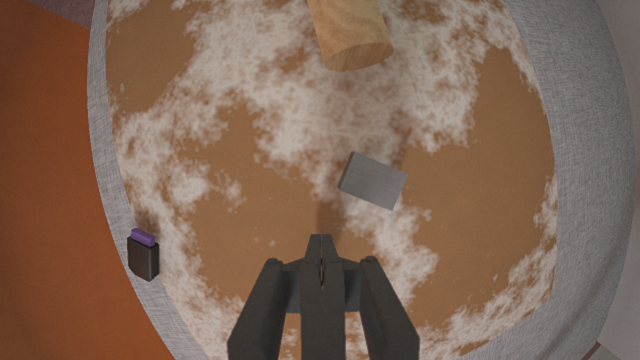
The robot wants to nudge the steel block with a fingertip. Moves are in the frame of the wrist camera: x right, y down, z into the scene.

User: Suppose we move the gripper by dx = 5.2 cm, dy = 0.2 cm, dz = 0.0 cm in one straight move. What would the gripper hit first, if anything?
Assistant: Nothing
